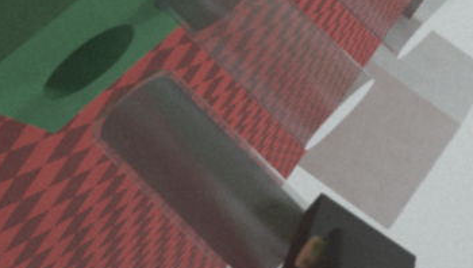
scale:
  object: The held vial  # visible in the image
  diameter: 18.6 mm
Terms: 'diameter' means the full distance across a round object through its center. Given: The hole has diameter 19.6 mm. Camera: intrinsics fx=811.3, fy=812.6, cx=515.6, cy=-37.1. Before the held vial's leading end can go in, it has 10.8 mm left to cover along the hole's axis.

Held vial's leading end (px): [131, 101]
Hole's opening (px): [90, 62]
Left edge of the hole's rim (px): [45, 98]
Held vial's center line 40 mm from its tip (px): [279, 249]
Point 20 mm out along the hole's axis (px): [163, 135]
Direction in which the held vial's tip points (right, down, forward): [-0.73, -0.67, 0.09]
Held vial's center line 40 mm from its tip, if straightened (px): [279, 250]
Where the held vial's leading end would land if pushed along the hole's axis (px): [92, 63]
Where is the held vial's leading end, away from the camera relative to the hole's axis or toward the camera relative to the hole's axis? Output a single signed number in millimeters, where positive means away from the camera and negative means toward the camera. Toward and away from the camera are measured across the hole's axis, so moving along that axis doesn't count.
0.9
